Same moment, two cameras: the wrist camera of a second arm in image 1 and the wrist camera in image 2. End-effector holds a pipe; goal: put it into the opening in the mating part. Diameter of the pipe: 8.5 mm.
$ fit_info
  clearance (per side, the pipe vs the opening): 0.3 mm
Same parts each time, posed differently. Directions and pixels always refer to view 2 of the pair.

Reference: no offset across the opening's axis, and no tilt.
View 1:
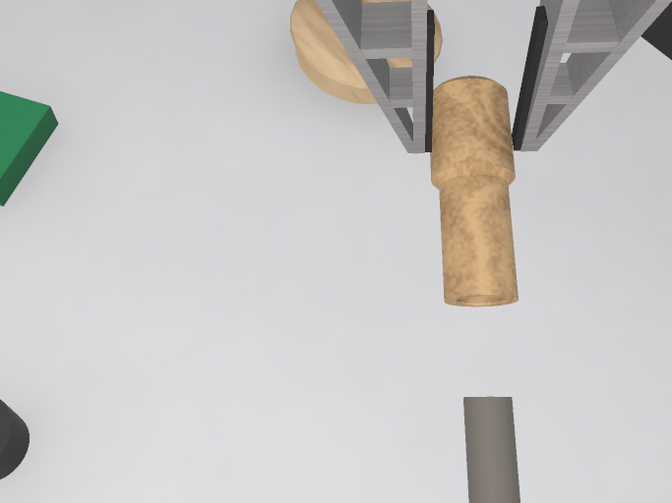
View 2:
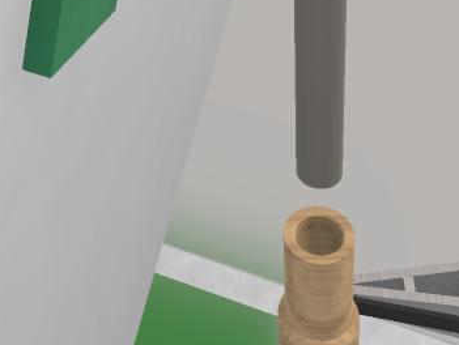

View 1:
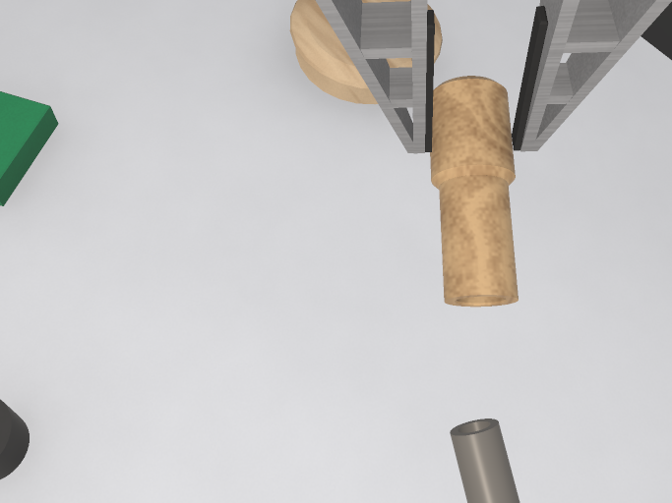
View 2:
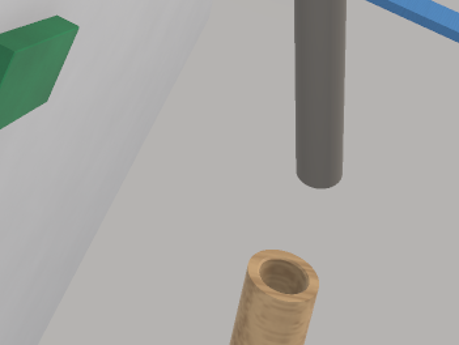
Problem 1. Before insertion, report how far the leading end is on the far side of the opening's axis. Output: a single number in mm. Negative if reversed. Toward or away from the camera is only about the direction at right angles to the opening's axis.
3.2
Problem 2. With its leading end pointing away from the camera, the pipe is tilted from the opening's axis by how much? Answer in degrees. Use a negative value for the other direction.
15
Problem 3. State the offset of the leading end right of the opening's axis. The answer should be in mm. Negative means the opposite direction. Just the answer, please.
1.8
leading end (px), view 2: (319, 171)
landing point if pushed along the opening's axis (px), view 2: (295, 267)
